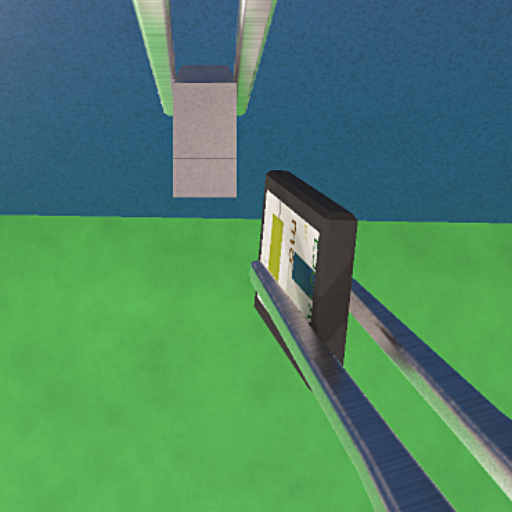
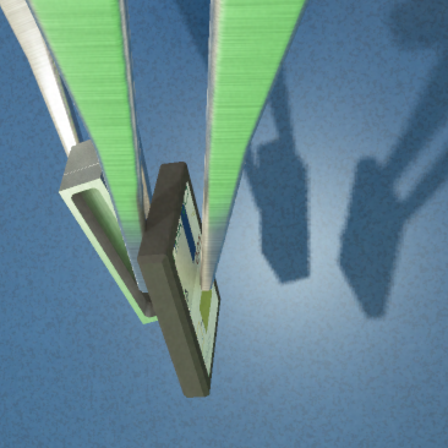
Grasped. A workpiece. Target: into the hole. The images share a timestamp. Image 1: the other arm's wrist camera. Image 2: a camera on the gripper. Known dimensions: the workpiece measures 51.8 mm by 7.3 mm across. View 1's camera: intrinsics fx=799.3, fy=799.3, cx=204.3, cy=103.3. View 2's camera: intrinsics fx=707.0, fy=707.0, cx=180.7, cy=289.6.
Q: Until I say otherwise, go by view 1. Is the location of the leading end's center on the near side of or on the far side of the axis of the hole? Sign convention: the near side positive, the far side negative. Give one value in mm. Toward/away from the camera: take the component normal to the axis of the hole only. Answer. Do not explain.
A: 2.1
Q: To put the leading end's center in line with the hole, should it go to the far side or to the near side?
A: far side
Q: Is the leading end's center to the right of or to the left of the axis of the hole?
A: right
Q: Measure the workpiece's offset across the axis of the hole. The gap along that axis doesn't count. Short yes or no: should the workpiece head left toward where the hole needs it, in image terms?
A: Yes
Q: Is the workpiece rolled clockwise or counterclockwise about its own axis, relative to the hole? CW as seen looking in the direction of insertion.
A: clockwise
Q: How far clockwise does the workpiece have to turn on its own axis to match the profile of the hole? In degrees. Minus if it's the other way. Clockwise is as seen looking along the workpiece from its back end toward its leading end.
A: -10
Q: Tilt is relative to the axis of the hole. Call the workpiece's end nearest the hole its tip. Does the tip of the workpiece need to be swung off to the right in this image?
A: No.
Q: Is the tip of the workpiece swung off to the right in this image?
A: Yes.
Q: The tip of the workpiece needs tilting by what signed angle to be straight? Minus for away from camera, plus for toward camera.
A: +2°
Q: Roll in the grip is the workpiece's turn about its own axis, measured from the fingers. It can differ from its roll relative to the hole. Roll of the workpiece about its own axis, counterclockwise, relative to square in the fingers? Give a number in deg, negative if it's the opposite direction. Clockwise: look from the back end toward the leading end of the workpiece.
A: 12
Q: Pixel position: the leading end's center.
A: (306, 188)
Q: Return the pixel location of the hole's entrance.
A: (204, 170)
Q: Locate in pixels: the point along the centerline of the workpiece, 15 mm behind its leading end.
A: (300, 249)
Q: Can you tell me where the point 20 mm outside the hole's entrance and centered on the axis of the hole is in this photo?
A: (204, 250)
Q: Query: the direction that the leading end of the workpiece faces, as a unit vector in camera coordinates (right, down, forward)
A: [0.08, -0.99, -0.09]
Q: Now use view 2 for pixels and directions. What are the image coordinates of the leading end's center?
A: (193, 235)
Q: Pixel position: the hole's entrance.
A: (123, 257)
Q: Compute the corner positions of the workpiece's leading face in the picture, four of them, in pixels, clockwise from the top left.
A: (165, 164), (183, 162), (217, 295), (201, 296)
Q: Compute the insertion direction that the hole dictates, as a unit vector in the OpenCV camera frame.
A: [0.04, -0.69, 0.72]
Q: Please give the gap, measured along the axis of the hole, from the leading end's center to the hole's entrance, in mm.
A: 3.7
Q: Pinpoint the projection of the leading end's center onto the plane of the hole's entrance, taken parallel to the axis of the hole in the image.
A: (193, 227)
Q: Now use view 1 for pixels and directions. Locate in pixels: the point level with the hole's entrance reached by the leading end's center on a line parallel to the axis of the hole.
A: (306, 173)
